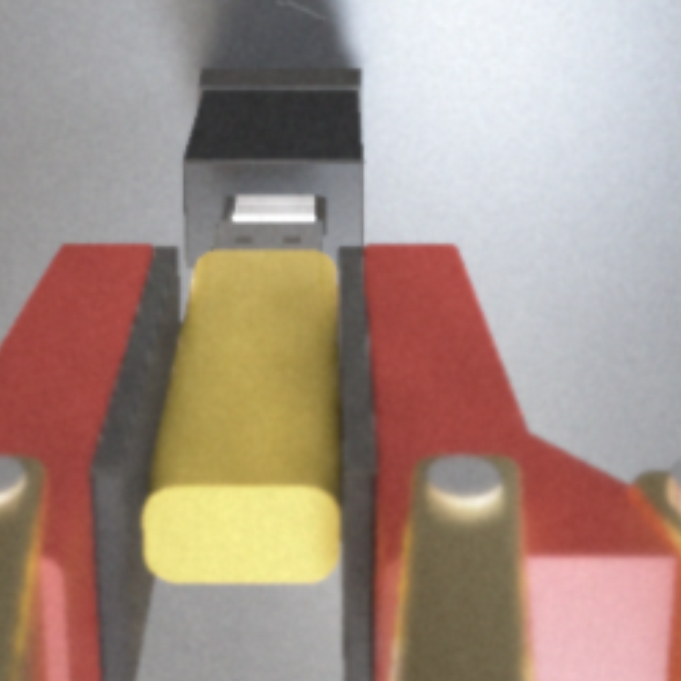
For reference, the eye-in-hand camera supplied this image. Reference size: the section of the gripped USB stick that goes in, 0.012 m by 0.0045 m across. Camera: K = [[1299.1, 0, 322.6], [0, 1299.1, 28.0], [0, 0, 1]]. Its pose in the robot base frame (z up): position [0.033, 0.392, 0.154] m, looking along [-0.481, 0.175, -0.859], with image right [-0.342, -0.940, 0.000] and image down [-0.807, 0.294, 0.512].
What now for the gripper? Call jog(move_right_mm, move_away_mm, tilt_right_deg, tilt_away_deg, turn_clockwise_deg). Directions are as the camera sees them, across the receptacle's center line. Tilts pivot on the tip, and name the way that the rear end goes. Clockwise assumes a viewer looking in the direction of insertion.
jog(0.2, 0.0, 0, 0, 0)
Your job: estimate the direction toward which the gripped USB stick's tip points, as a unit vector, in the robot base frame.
[-0.26, 0.09, -0.96]
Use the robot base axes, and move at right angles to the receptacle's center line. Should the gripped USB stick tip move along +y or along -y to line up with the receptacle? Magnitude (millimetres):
0 mm
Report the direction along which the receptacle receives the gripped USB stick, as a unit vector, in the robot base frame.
[-0.26, 0.09, -0.96]
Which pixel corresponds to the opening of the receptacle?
(273, 216)
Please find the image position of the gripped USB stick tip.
(270, 237)
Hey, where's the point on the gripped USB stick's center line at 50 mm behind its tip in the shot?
(244, 507)
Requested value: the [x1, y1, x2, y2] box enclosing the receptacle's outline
[219, 196, 327, 236]
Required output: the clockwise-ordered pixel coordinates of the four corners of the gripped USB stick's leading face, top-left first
(217, 219), (322, 219), (322, 255), (218, 255)
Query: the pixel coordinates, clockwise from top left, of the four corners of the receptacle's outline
(219, 196), (327, 196), (327, 236), (220, 236)
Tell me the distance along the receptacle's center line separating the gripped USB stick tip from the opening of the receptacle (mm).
6 mm
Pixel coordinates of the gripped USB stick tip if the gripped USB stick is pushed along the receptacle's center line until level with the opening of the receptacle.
(272, 216)
